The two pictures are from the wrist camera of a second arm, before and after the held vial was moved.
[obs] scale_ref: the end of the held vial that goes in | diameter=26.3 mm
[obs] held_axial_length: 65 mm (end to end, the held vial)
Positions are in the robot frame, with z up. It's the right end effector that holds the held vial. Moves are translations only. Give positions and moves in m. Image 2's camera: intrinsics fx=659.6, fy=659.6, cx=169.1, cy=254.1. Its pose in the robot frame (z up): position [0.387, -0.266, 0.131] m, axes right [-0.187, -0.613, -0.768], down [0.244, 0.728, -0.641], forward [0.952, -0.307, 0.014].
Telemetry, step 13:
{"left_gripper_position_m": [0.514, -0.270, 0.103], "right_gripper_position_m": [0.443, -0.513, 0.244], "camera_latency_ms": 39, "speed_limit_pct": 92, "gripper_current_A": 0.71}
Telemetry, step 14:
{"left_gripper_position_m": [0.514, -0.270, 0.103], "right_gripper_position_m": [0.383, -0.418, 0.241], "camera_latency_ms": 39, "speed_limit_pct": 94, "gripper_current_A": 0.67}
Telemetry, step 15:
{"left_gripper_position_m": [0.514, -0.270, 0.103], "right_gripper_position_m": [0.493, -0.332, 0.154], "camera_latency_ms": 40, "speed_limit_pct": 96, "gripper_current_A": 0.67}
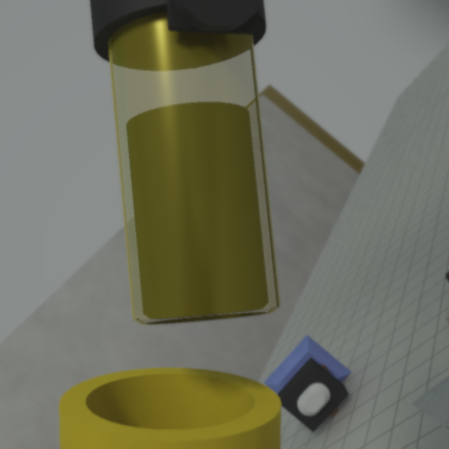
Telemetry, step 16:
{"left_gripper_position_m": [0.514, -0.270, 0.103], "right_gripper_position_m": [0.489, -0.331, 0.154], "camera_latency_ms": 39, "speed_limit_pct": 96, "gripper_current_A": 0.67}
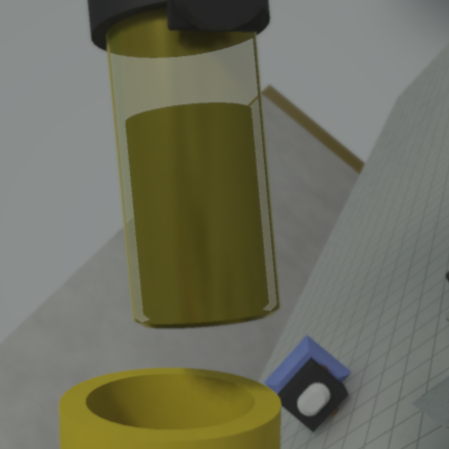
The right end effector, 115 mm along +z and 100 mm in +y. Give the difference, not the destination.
[0.000, 0.100, 0.115]
